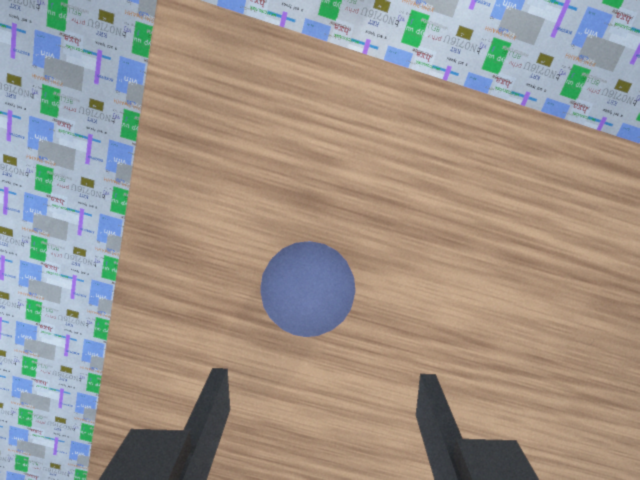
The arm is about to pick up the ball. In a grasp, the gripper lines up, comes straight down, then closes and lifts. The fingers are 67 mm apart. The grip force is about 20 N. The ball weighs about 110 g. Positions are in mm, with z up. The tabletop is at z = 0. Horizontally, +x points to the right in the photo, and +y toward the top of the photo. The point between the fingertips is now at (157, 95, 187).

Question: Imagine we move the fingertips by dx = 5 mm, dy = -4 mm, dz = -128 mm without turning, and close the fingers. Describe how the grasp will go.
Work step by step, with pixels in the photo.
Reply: Open fingertips: (283, 267) and (382, 269)
Their height above the table: 59 mm
Way in: a finger hits the ball at (283, 280).
Answer: A finger hits the ball on the way in.

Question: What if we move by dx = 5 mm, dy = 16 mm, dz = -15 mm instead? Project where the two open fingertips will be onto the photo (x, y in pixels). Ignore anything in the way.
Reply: (249, 327) and (425, 332)
